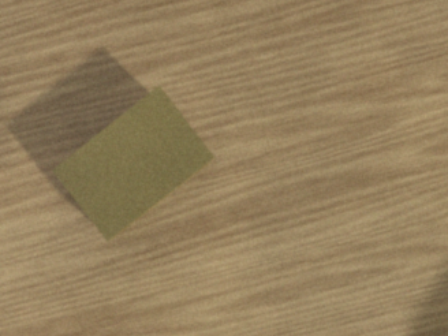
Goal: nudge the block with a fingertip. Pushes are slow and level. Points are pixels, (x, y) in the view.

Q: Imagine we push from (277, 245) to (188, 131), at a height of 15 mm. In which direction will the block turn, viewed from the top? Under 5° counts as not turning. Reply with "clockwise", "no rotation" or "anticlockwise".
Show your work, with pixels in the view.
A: In the view, it goes mostly up.
The center of mass is at (133, 167).
The push's line passes right of the center of mass.
Pushing up, right of the center of mass, turns it counterclockwise.
Answer: anticlockwise
